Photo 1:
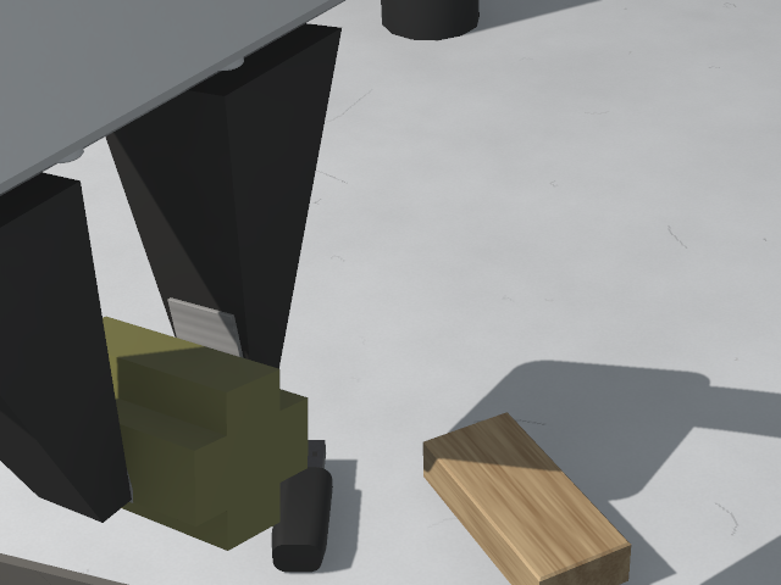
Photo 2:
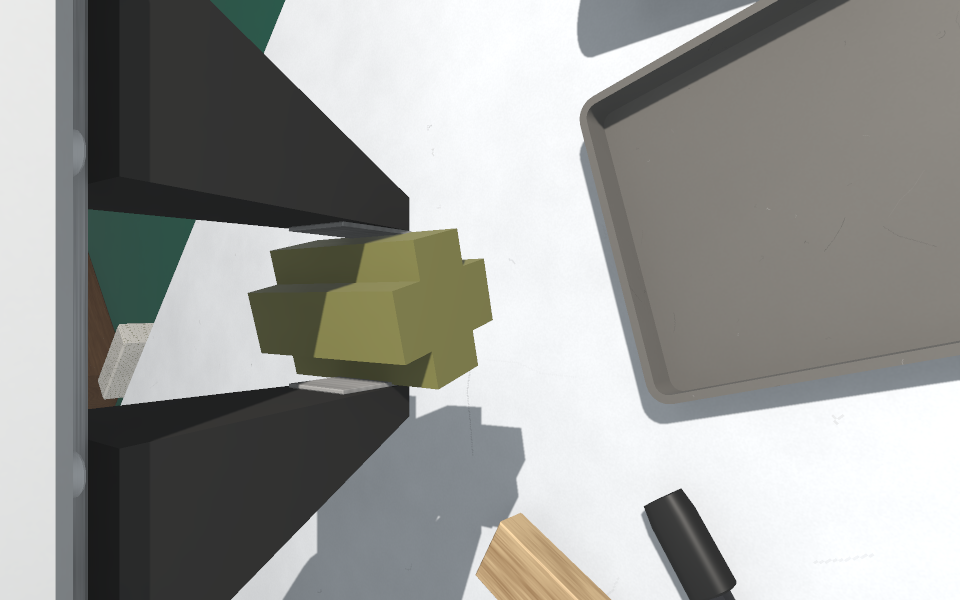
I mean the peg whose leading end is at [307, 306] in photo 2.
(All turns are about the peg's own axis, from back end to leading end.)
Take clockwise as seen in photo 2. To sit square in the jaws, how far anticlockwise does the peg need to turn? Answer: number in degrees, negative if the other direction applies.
-15

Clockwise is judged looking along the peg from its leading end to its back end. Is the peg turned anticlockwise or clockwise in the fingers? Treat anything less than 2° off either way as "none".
Clockwise

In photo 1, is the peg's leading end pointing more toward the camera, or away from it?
Toward

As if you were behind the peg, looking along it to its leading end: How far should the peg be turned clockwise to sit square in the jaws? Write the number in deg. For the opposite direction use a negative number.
15

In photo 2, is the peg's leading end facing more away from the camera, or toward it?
Away
